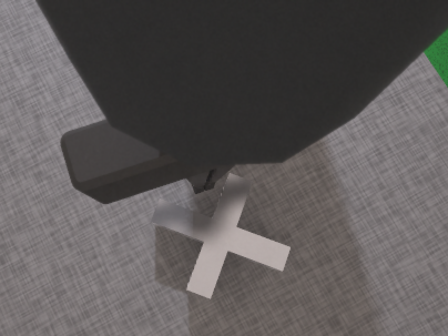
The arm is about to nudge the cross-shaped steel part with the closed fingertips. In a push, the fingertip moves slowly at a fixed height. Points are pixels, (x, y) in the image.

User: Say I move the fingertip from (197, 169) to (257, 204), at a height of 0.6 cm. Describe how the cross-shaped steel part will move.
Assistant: It slides, and turns clockwise by about 35° (seen from above).

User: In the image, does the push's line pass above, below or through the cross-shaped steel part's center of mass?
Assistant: Above it

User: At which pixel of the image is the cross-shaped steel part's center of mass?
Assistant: (218, 235)
